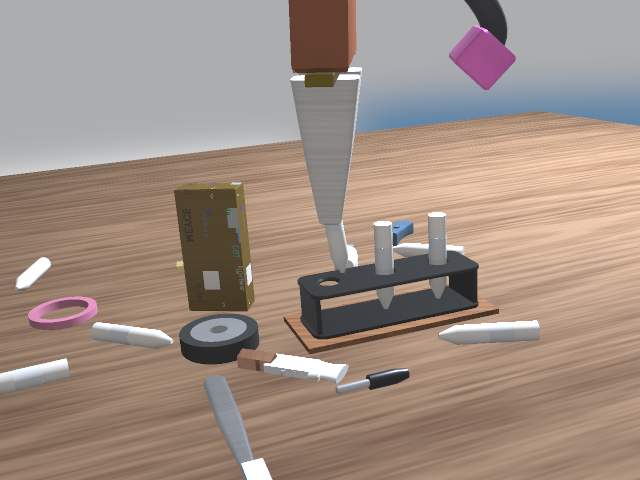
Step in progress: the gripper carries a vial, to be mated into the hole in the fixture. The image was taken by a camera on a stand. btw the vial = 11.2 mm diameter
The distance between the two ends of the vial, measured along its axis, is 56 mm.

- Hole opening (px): (328, 281)
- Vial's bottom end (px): (342, 272)
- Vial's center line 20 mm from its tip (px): (337, 242)
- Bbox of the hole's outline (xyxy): [318, 277, 338, 285]
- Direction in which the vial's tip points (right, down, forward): [0.19, 0.94, 0.28]
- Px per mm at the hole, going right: 1.6
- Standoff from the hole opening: 1 mm
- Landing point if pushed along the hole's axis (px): (342, 273)
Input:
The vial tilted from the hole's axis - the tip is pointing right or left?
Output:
Right
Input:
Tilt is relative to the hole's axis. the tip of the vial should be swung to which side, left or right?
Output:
left
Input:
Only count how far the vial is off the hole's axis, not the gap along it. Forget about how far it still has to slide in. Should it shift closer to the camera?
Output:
Yes
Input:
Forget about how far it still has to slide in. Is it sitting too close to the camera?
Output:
No
